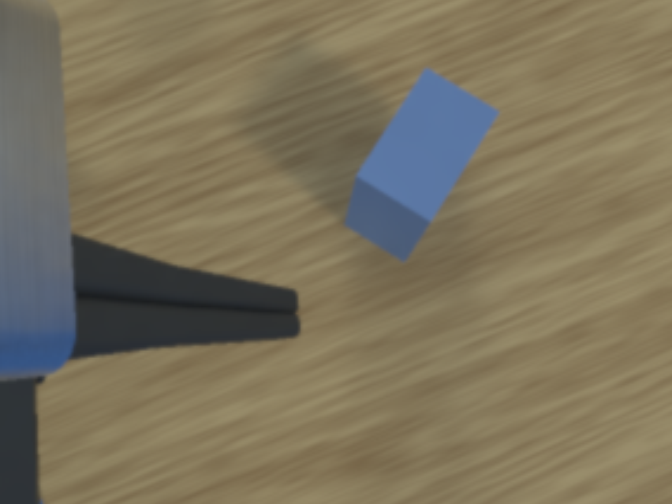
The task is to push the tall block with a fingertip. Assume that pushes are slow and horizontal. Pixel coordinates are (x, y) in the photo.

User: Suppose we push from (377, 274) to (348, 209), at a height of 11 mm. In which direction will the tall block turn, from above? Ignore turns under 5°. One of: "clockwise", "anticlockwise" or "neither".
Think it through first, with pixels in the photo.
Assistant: In the photo, it goes mostly up.
The center of mass is at (414, 173). Projected to the push's height, it's at (405, 192).
The push's line passes left of the center of mass.
Pushing up, left of the center of mass, turns it clockwise.
Answer: clockwise
